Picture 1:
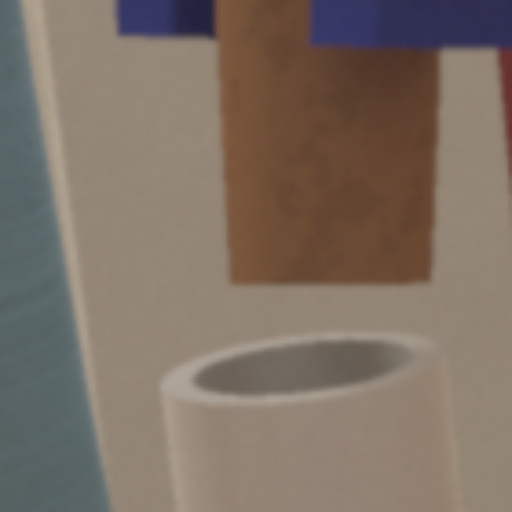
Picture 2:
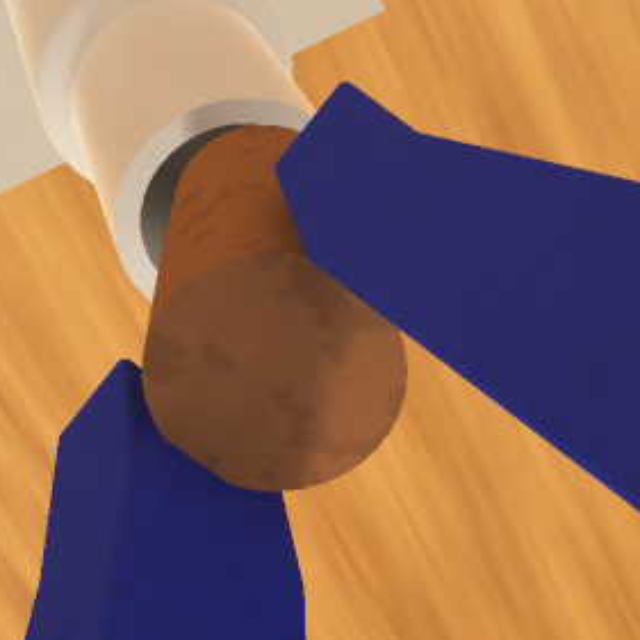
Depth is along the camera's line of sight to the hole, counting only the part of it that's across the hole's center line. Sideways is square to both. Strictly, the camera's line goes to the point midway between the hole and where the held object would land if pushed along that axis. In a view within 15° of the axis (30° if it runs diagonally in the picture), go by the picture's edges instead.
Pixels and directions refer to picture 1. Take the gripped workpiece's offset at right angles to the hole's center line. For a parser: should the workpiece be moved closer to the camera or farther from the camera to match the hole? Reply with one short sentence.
It should be moved farther from the camera.

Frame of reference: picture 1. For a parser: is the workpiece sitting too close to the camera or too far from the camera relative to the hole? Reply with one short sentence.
It is too close to the camera.

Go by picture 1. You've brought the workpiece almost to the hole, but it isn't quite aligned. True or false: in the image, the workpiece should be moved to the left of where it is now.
True

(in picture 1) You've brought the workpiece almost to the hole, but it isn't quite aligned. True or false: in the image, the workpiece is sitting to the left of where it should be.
False

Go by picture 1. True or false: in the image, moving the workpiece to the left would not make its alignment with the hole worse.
True

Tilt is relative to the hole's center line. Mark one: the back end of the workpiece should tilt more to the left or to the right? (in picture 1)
left

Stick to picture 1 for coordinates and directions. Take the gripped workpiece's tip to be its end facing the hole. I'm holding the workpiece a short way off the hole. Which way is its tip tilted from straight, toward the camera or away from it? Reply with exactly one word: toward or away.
toward

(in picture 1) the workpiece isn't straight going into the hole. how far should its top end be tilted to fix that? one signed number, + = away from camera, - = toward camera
-11°

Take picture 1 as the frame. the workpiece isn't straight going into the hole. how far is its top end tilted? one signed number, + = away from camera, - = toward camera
+11°
